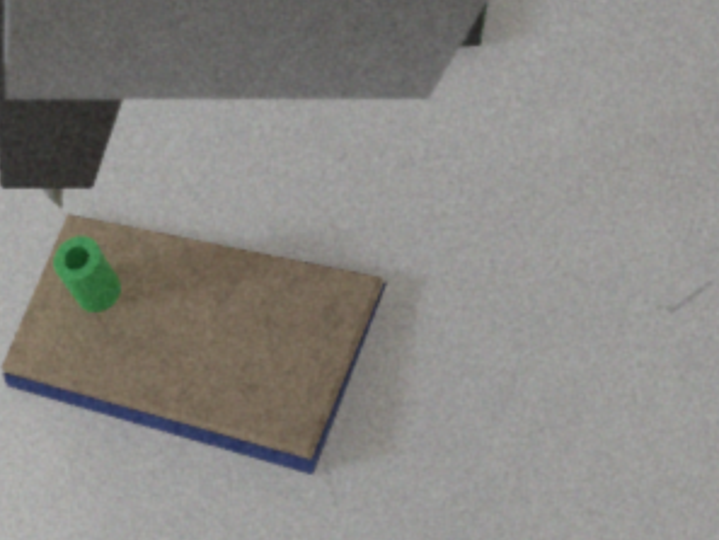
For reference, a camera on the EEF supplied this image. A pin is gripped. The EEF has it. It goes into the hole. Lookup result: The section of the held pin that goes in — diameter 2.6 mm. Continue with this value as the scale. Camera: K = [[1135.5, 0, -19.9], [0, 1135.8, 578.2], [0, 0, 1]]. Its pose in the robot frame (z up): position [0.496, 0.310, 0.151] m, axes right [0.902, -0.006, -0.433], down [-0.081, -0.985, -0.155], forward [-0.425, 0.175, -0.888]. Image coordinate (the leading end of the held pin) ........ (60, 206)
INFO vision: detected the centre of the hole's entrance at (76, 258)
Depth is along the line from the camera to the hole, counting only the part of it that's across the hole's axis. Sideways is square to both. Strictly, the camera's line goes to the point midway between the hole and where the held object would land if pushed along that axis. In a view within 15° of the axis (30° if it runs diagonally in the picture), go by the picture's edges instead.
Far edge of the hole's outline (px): (70, 248)
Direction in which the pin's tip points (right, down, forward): [0.29, 0.26, 0.92]
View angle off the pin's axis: 35.8 degrees
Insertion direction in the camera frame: [0.40, 0.23, 0.89]

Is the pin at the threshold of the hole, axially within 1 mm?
No
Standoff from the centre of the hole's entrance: 10.4 mm
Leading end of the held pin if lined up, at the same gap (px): (50, 219)
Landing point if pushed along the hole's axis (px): (86, 246)

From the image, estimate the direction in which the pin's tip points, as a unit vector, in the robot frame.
[-0.15, -0.10, -0.98]

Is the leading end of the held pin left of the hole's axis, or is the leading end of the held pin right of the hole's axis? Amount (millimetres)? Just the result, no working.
Right, 2.0 mm

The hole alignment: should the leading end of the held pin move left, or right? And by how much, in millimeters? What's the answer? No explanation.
Left, 2.0 mm

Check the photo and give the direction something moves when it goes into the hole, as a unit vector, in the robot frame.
[-0.03, -0.08, -1.00]

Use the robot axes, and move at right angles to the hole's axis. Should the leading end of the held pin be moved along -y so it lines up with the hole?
Yes

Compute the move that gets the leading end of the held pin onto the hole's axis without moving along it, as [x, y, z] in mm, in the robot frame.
[-1.4, -1.4, 0.2]

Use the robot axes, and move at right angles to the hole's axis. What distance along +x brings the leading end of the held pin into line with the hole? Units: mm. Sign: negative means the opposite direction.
-1.4
